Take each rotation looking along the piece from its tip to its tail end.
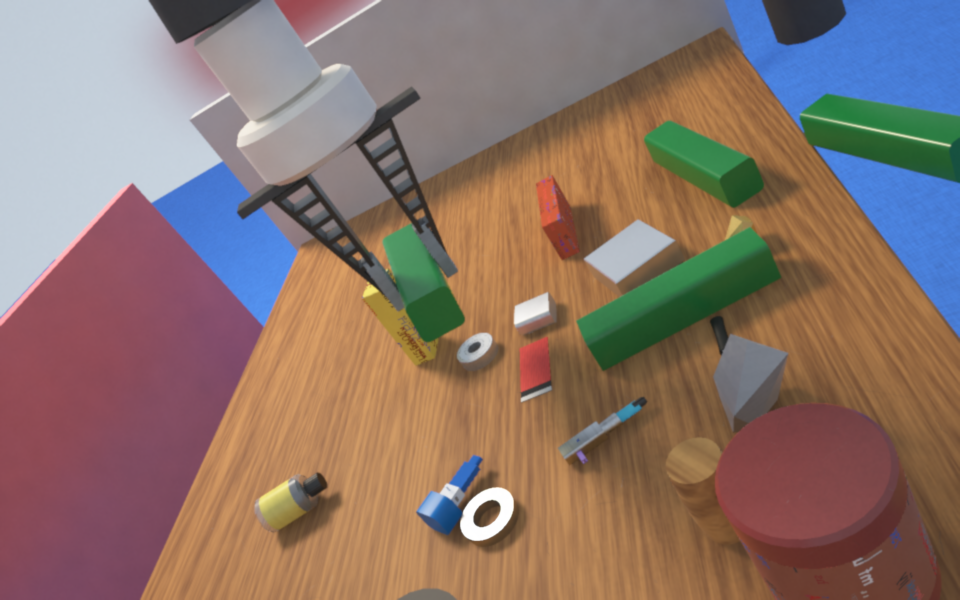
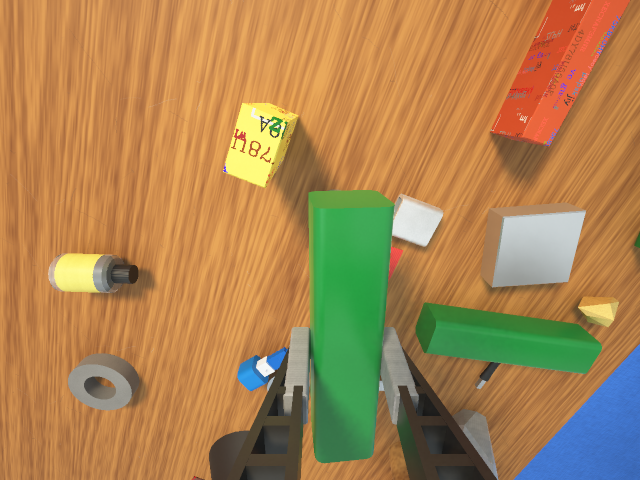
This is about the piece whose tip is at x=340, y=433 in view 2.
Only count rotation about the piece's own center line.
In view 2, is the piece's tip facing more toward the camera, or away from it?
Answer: Away
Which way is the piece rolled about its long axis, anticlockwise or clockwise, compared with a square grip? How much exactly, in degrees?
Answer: Clockwise, 6°
